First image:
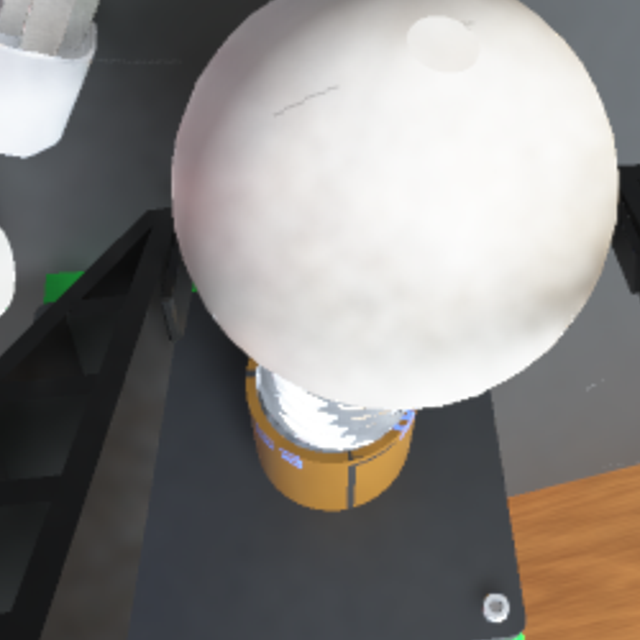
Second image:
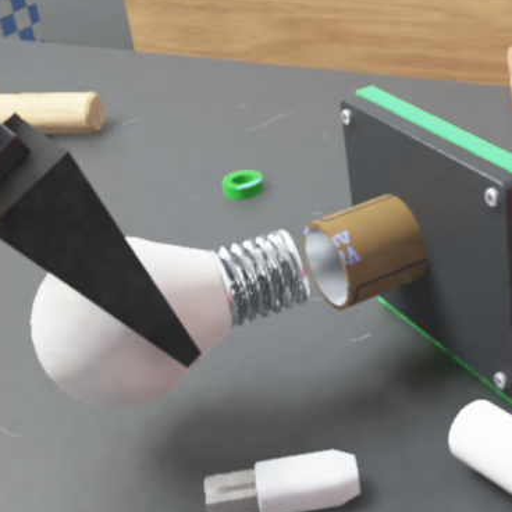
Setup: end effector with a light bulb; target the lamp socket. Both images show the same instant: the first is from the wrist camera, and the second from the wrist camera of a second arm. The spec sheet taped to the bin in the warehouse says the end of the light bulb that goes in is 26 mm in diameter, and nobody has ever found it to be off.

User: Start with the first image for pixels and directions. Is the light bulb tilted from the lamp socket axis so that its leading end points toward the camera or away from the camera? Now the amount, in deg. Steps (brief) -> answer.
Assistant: If it were straight, the light bulb would be seen about 22° from end-on
It's seen about 24° from end-on
Its back end leans 24 - 22 = 2° away from the camera, so its leading end points toward the camera
So: Toward, 2°
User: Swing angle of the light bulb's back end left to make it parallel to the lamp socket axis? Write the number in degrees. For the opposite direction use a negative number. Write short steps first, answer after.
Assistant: Leading end at (336, 376)
50 mm back along its center line: (387, 217)
If it were straight, that would be at (337, 223)
The difference has a component of 50.6 px right
At about 8.15 px/mm, that's 50.6 / 8.15 = 6.2 mm
Its back end leans asin(6.2 / 50) = 7° that way, so its leading end points left
So: 7
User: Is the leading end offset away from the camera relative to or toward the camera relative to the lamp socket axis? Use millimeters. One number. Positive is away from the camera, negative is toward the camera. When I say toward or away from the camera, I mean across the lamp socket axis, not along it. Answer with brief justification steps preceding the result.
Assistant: The first image: leading end at (336, 376), lamp socket at (334, 377)
The second image: leading end at (294, 266), lamp socket at (325, 266)
Let g be the gap along the axis, d the offset away from the first image's camera, and s the offset to the right in the first image
s ≈ 0.3 mm
In the first image it looks 0.0 mm out along the axis: 0.37 g + 0.93 d = 0.0
In the second image it looks 9.4 mm out along the axis: 0.93 g + 0.23 d + 0.3 s = 9.4
Solving: g = 11.1 mm, d = -4.4 mm
So: -4.4
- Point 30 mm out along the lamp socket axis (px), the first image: (334, 302)
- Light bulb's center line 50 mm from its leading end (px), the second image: (142, 314)
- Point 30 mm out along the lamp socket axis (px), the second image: (243, 298)
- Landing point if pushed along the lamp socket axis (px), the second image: (324, 254)
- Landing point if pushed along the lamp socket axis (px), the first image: (336, 401)
